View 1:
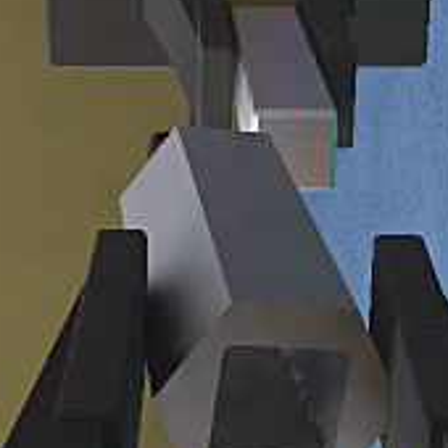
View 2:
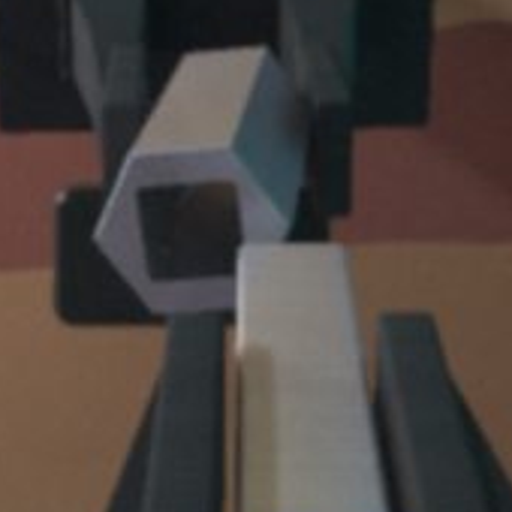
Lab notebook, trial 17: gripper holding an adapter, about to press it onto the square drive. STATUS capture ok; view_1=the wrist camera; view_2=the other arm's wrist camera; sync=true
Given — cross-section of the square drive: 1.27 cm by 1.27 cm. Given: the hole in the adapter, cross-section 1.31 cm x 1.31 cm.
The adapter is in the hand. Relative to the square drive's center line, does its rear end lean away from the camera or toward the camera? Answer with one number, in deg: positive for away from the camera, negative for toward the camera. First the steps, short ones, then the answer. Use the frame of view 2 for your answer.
Leading end at (191, 231)
30 mm back along its center line: (220, 156)
If it were straight, that would be at (199, 158)
The difference has a component of 2.5 px toward the camera
At about 6.45 px/mm, that's 2.5 / 6.45 = 0.4 mm
Its rear end leans asin(0.4 / 30) = 1° that way, so its leading end points away from the camera
=> -1
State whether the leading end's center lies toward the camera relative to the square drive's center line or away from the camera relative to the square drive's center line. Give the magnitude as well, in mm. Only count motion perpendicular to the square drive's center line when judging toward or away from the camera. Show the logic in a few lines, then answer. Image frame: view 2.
Leading end at (191, 231), square drive at (291, 290)
Gap along the axis ≈ 11.5 mm
Pushed straight on, it lands at (188, 266)
Its miss has a component of 22.9 px toward the camera
Scale that way ≈ 7.72 px/mm
Offset = 22.9 / 7.72 = 3.0 mm
=> Toward, 3.0 mm
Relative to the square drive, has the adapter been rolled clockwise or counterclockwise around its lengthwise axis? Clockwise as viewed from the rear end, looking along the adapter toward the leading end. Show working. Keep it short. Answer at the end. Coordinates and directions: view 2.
Across its leading end, its midline runs from (99, 238) to (285, 224)
Matched to the square drive, that would run from (98, 228) to (286, 235)
So it's rolled about 7° clockwise
=> Clockwise
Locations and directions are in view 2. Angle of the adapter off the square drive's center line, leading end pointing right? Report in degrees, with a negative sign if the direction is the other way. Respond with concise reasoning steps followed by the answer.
Leading end at (191, 231)
30 mm back along its center line: (220, 156)
If it were straight, that would be at (199, 158)
The difference has a component of 20.6 px right
At about 6.78 px/mm, that's 20.6 / 6.78 = 3.0 mm
Its rear end leans asin(3.0 / 30) = 6° that way, so its leading end points left
=> -6
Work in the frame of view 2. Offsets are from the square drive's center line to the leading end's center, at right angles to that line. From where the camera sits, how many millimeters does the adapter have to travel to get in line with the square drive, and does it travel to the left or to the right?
12.5 mm, to the right
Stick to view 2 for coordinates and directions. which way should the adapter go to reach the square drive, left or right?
right
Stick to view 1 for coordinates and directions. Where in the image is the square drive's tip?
(293, 153)
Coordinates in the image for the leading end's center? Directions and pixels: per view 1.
(211, 204)
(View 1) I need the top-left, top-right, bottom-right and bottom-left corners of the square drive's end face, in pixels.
(258, 118), (332, 118), (329, 187), (256, 187)
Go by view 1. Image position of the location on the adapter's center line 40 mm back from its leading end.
(262, 356)
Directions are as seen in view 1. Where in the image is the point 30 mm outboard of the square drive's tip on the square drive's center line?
(318, 240)
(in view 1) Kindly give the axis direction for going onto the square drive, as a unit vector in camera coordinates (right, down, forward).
[-0.02, -0.26, 0.96]
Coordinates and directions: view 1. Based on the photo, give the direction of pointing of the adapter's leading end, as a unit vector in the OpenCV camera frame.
[-0.12, -0.27, 0.95]
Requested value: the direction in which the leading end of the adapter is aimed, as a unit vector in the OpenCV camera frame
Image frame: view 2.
[-0.10, 0.30, -0.95]
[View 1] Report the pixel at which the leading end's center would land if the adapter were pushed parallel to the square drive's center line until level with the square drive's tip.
(208, 172)
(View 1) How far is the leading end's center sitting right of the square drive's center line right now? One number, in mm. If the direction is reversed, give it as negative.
-12.8
